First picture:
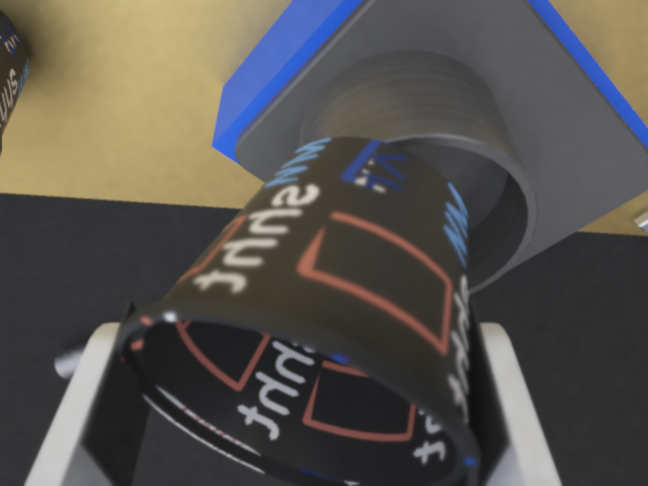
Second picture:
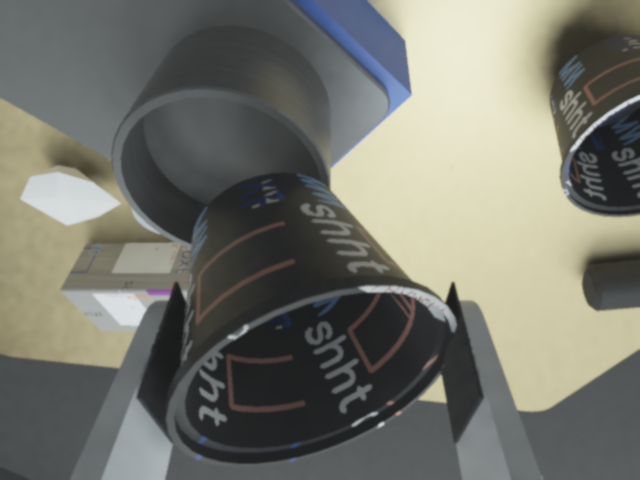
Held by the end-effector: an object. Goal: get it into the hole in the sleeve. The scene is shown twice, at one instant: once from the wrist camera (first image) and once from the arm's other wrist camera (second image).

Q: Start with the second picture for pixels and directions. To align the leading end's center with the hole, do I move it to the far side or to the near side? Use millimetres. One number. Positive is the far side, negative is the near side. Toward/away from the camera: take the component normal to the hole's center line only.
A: -6
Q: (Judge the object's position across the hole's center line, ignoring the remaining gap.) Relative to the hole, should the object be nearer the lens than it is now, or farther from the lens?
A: Nearer
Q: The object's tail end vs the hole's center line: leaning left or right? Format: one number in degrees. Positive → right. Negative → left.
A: 17
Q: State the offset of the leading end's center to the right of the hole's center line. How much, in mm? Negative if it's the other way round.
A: 12
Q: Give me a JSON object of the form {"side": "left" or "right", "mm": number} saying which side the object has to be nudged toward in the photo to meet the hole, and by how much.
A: {"side": "left", "mm": 12}
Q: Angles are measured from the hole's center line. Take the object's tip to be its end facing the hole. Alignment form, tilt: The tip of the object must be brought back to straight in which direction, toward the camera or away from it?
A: The tip must be brought back 9° toward the camera.
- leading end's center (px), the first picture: [366, 219]
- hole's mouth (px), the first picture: [414, 236]
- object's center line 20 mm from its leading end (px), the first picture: [329, 314]
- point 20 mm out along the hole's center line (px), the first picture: [429, 323]
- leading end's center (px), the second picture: [272, 238]
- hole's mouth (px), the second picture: [224, 188]
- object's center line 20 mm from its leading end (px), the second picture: [296, 307]
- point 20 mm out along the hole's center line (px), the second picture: [204, 259]
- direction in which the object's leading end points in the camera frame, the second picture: [-0.32, -0.63, 0.71]
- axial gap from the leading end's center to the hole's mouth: 6 mm
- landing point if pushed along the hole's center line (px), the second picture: [274, 221]
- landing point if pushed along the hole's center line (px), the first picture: [365, 197]
